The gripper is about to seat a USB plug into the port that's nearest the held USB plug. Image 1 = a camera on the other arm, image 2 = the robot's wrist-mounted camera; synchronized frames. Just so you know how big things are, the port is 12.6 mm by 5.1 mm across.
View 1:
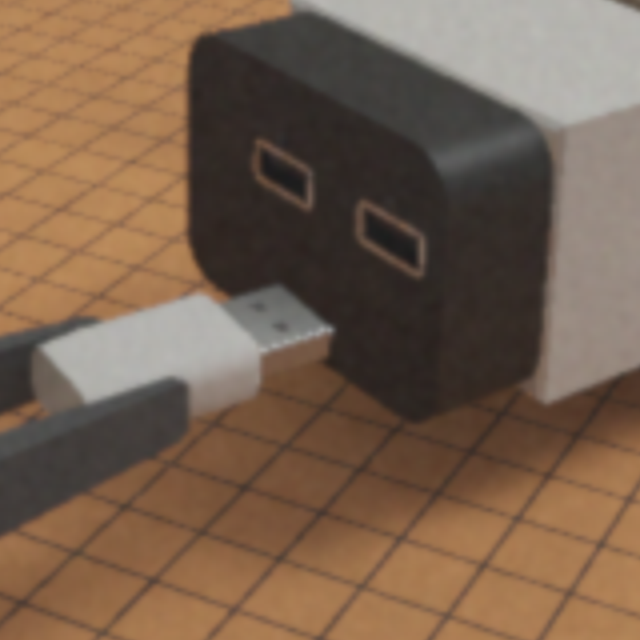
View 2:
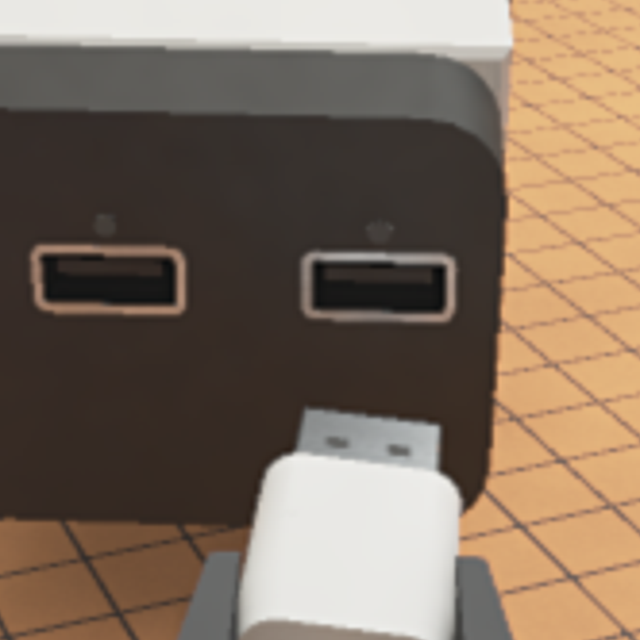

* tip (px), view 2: (369, 438)
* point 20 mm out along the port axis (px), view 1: (270, 277)
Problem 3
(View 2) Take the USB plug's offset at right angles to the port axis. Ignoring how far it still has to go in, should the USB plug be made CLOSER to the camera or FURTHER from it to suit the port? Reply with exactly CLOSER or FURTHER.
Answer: CLOSER
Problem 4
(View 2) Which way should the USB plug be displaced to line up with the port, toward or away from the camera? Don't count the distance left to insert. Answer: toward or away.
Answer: toward
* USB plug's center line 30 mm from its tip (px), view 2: (344, 626)
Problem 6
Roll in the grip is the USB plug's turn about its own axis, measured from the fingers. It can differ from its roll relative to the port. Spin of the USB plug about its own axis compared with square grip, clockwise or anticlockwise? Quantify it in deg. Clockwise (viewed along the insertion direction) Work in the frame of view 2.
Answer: clockwise, 6°
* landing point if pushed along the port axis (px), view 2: (373, 368)
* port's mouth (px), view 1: (390, 238)
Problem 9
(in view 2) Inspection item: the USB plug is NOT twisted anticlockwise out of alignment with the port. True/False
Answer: True
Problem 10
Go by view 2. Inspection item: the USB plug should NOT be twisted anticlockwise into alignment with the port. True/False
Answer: False
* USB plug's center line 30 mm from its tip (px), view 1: (105, 383)
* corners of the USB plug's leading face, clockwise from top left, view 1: (280, 283), (331, 328), (328, 357), (277, 312)
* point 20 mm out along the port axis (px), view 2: (372, 384)
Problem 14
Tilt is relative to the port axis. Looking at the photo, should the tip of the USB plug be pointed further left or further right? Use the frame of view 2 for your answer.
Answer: It should be pointed further left.
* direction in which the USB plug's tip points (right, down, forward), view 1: [0.81, -0.17, 0.56]
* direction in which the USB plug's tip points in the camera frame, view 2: [0.08, -0.58, 0.81]
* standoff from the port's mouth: 14.1 mm
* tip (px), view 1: (304, 320)
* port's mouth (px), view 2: (378, 287)
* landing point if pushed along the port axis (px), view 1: (386, 291)
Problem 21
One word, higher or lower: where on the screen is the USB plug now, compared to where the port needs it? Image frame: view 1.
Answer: lower
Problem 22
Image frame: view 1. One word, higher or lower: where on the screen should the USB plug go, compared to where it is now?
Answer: higher
